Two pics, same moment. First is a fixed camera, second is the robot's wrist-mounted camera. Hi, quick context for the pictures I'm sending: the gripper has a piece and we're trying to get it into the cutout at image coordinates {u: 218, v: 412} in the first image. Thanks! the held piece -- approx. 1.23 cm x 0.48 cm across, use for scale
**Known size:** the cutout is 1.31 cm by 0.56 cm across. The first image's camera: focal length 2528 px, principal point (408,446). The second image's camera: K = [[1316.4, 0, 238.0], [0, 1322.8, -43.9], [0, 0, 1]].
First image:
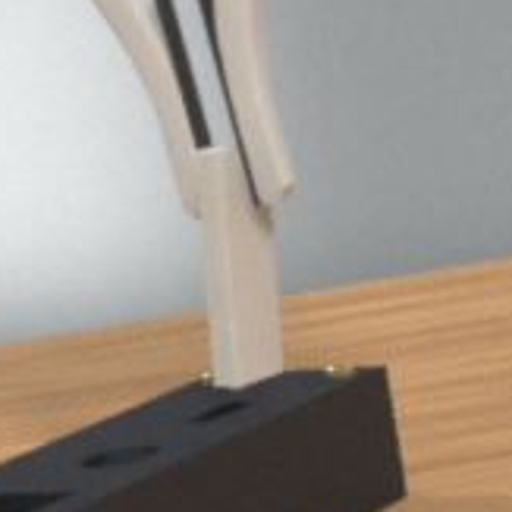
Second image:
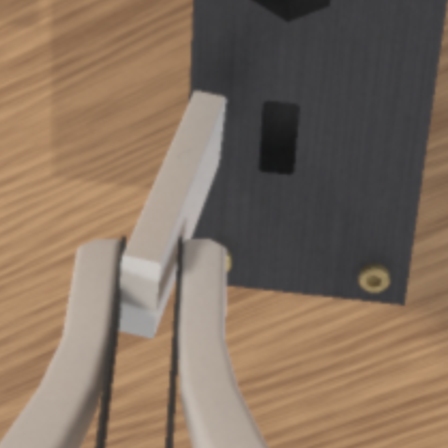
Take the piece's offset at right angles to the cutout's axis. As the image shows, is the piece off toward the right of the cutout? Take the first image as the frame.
Yes

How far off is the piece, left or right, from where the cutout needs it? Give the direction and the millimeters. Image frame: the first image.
6 mm right

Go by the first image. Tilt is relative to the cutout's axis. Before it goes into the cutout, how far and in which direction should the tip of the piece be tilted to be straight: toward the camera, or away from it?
3° toward the camera

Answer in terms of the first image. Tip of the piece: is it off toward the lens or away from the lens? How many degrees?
Away from the lens, 3°

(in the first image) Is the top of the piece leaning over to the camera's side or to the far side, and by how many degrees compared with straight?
To the camera's side, 3 degrees.

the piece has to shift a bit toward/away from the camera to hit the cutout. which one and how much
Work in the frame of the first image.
away, 10 mm

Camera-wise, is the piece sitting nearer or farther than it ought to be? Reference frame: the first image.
nearer

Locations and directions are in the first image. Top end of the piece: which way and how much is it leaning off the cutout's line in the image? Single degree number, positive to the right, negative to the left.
6°

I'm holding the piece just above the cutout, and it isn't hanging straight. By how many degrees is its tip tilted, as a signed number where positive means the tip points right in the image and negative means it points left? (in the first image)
-6°

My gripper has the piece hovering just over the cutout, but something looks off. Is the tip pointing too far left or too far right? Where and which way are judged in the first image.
Too far left.
